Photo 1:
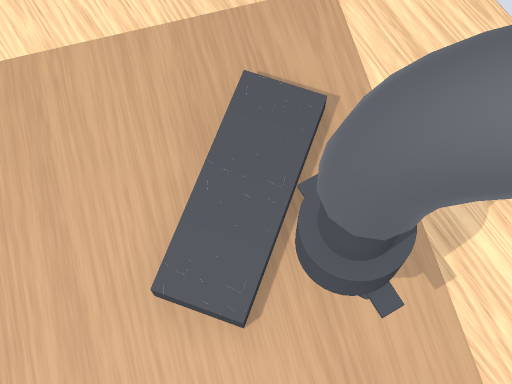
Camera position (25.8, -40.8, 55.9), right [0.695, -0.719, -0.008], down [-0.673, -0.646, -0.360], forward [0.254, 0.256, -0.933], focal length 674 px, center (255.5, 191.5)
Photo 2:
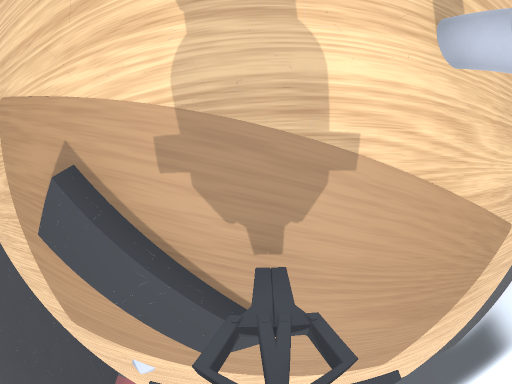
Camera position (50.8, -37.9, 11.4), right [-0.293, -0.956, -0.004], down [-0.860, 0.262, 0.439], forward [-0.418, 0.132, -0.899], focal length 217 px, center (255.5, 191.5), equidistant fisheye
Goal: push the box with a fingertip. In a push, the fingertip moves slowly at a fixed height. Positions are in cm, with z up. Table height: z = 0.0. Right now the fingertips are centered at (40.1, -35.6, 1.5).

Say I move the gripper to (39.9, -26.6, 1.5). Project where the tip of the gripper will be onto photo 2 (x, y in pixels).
(161, 291)

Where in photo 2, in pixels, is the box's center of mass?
(147, 290)

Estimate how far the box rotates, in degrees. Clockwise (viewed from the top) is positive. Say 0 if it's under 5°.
0

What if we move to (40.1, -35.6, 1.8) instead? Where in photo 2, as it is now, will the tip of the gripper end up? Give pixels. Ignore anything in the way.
(270, 277)
